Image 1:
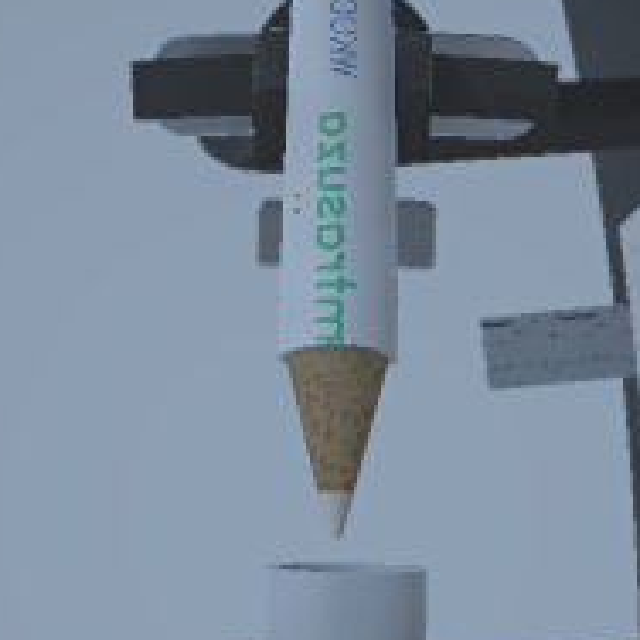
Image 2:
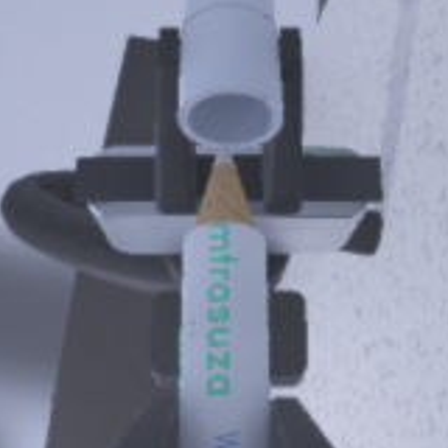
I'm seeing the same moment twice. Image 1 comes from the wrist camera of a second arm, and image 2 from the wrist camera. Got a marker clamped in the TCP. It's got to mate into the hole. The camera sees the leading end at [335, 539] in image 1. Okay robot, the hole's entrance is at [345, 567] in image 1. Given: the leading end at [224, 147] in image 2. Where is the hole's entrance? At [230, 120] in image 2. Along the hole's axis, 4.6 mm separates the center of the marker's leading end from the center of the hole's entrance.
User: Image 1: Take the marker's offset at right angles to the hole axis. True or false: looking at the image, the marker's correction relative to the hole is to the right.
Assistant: True
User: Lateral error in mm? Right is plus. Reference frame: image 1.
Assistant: -1.7 mm
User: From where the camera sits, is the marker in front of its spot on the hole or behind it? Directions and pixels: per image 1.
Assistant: in front
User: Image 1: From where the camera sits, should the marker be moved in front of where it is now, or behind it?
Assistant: behind
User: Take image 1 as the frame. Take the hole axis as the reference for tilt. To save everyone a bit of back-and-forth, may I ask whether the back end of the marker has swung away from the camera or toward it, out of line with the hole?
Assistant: Away
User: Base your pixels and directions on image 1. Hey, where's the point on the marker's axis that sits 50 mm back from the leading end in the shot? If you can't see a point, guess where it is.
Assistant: [339, 230]
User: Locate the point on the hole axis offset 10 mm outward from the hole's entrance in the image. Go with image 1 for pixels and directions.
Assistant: [346, 504]
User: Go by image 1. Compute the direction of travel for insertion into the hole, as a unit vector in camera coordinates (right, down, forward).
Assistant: [-0.01, 1.00, 0.00]
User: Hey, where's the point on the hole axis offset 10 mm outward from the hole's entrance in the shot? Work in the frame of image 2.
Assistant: [231, 153]
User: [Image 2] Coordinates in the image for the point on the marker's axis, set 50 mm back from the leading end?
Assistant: [224, 332]
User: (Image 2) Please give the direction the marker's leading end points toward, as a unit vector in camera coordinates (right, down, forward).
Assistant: [0.02, -0.89, 0.45]
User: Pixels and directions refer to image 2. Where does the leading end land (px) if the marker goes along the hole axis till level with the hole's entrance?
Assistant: [223, 132]
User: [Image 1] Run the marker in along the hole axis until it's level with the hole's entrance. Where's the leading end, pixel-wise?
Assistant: [334, 569]
